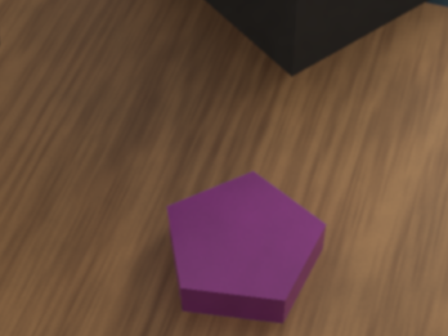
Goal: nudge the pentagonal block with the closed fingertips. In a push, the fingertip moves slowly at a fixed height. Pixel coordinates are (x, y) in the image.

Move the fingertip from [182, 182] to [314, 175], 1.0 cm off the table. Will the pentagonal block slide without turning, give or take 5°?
No.

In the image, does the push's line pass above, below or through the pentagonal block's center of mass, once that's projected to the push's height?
Above it

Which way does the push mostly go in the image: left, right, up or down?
right
